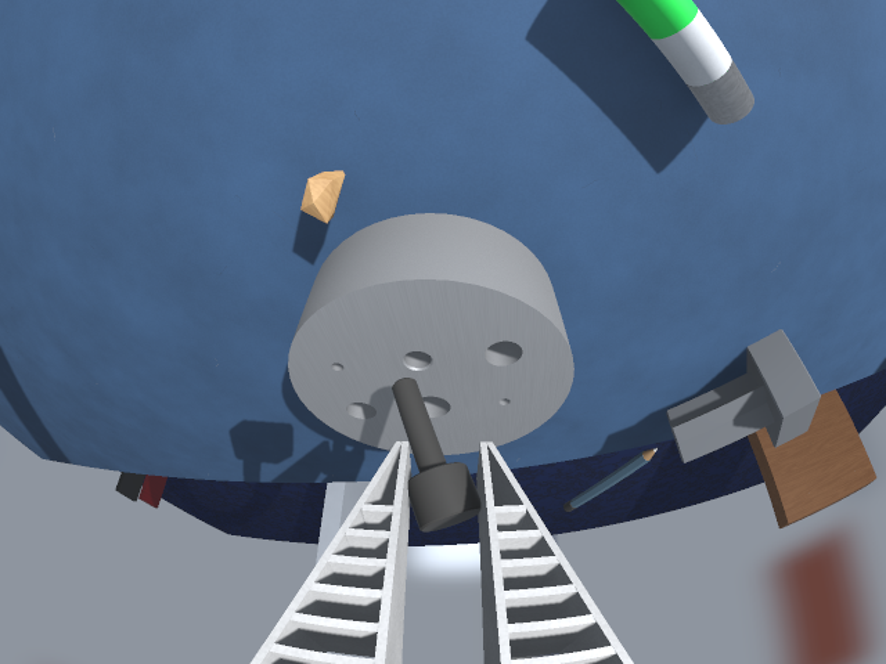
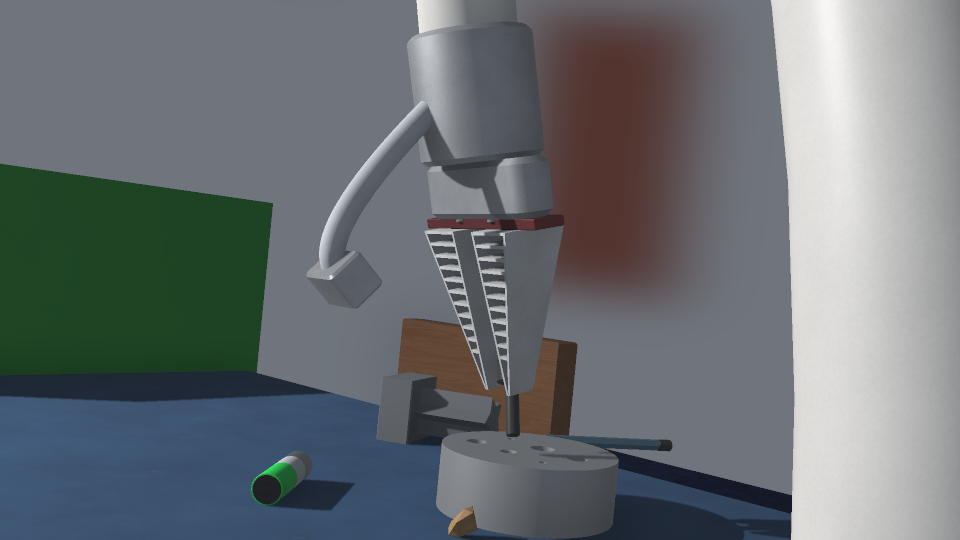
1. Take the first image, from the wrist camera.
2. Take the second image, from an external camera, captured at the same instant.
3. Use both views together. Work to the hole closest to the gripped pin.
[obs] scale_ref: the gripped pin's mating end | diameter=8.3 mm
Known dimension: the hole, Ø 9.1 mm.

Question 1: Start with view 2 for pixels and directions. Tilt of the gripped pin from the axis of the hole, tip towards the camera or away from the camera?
Towards
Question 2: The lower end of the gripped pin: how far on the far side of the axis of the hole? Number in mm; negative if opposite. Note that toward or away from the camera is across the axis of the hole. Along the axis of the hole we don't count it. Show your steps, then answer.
View 2: tip at x=513, y=436, hole at x=508, y=451
View 1: tip at x=403, y=383, hole at x=417, y=361
Let g be the gap along the axis, d the offset away from view 2's camera, and s the offset to the right in view 2
s ≈ 1.9 mm
In view 2 it looks 9.0 mm out along the axis: 0.98 g + 0.19 d = 9.0
In view 1 it looks -4.1 mm across the axis (right is positive): 0.86 d - 0.51 s = -4.1
Solving: g = 9.9 mm, d = -3.6 mm
=> -3.6
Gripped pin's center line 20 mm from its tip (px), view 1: x=422, y=438
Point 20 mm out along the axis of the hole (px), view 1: x=414, y=411
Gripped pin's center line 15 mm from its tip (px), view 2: x=512, y=411
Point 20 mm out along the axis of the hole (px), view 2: x=511, y=417
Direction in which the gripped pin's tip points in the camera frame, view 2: [0.01, 0.94, -0.34]
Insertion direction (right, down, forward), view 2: [-0.10, 1.00, 0.00]
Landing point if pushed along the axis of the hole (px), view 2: x=511, y=453
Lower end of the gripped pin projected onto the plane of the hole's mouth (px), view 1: x=405, y=359
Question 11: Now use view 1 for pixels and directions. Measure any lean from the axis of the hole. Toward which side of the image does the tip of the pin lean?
Left
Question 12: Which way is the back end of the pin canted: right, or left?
It's canted right.
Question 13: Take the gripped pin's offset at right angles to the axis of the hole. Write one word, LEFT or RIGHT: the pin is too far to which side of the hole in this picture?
LEFT
